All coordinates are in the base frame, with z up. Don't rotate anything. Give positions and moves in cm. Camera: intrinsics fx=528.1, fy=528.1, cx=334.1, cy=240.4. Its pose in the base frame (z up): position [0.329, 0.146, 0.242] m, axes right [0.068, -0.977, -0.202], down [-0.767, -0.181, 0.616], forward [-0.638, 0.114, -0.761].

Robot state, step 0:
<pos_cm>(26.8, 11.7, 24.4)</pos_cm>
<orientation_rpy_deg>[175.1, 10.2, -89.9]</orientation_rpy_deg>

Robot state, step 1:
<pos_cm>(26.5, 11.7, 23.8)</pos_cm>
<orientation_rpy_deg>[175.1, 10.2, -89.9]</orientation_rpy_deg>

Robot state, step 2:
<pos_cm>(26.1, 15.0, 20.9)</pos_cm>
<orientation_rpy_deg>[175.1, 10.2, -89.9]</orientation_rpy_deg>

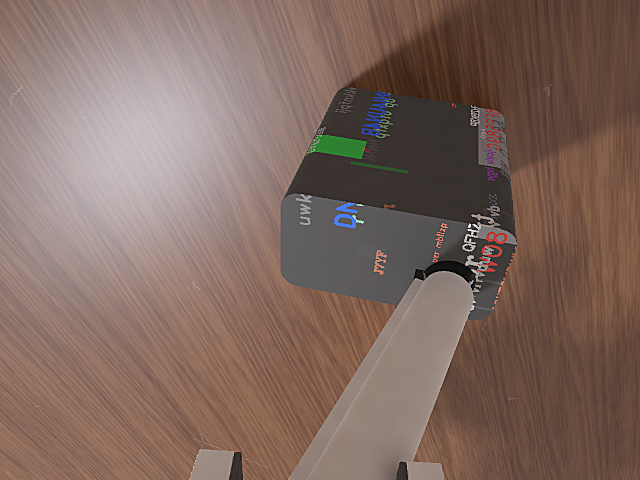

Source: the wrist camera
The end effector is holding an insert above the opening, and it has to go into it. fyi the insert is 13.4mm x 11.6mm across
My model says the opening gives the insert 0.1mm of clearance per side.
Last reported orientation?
[175.1, 10.2, -89.9]
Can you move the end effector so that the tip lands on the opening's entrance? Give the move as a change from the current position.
(0.1, 0.0, -0.3)
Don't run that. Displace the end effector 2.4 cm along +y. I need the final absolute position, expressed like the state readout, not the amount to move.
(26.1, 17.4, 20.9)
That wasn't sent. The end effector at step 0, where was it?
(26.8, 11.7, 24.4)
